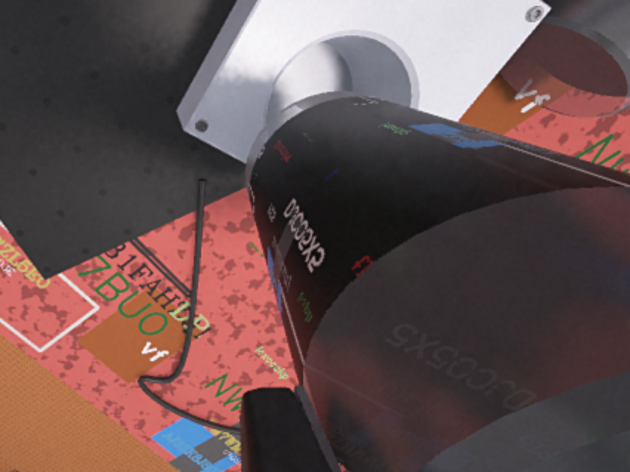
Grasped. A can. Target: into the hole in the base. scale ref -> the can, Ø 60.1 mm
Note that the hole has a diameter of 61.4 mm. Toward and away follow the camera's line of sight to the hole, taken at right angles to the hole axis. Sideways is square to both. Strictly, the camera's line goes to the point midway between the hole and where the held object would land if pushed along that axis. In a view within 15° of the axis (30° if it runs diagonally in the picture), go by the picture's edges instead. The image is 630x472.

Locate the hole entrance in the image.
(340, 113)
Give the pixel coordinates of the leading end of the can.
(325, 171)
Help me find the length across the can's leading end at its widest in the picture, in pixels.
161 px
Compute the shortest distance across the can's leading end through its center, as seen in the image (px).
136 px
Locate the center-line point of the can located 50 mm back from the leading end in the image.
(387, 236)
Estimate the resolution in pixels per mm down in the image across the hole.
2.6
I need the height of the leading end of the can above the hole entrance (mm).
24 mm
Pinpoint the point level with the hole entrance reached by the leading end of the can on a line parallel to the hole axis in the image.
(301, 154)
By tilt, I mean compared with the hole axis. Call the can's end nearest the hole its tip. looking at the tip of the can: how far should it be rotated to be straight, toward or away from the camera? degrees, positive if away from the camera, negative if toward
-7°
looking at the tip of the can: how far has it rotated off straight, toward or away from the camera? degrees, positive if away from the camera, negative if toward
+7°
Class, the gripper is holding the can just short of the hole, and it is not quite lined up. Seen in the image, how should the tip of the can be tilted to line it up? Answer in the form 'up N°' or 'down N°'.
down 4°
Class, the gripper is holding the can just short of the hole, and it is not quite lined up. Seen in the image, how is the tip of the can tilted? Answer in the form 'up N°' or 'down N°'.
up 4°
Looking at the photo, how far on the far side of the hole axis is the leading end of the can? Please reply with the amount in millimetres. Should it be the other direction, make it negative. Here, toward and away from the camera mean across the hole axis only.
-5
